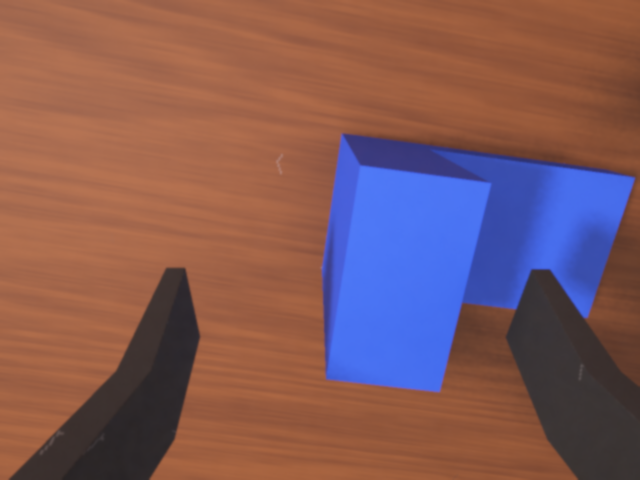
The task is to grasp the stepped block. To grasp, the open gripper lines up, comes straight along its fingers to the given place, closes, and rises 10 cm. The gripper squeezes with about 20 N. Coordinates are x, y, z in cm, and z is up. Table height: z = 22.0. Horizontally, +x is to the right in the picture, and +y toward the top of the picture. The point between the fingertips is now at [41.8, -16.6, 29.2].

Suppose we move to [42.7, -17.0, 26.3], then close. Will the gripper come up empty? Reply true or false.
false

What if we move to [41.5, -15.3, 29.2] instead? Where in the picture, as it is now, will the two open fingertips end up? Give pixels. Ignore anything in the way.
[175, 252] and [511, 253]

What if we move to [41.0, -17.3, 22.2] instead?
[219, 242] and [421, 242]
